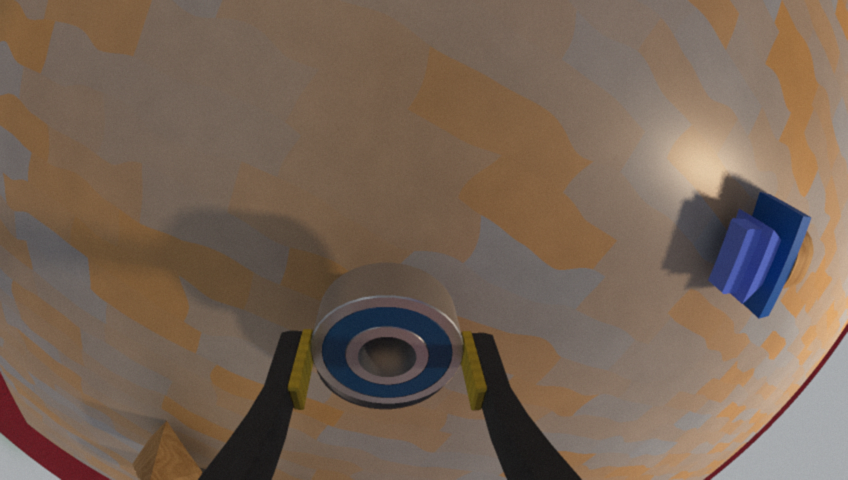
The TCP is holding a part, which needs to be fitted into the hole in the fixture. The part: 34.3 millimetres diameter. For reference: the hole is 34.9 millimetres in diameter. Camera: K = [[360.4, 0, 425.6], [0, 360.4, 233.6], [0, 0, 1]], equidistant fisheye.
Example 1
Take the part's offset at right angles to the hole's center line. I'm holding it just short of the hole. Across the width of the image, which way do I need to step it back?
To the left.

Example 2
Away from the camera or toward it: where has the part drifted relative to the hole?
Toward it

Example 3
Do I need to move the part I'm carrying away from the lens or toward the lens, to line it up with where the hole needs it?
I need to move it away from the lens.

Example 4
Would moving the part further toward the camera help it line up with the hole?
No
